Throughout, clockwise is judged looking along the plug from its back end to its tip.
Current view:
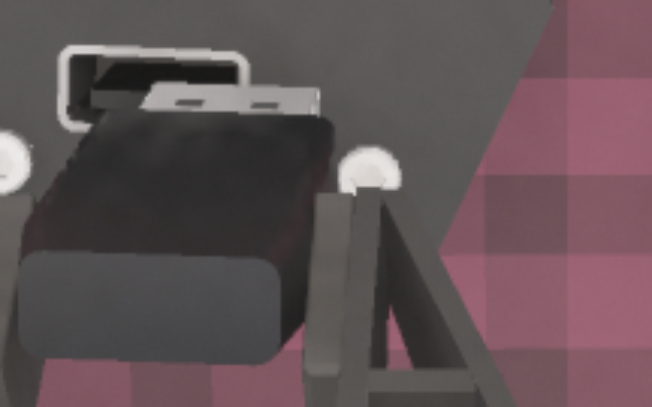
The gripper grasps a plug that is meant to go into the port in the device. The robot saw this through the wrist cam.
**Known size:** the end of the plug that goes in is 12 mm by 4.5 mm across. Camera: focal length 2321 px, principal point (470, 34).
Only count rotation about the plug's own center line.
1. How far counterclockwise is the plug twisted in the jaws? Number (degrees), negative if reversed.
-2
